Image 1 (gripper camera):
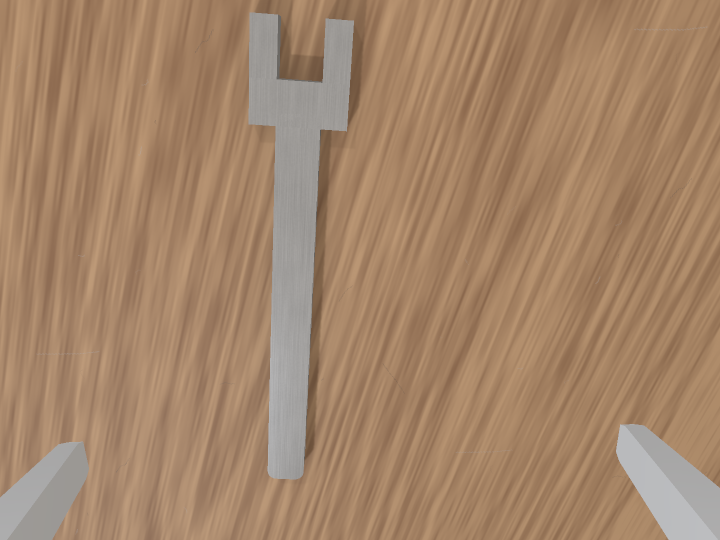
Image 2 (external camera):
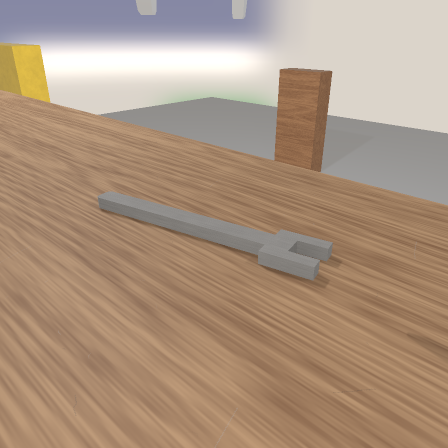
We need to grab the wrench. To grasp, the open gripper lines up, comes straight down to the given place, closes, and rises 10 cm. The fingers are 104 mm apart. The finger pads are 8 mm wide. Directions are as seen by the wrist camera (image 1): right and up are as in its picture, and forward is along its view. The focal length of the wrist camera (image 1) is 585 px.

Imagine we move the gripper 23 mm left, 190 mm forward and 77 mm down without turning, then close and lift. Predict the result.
The fingers miss it, and close on air.
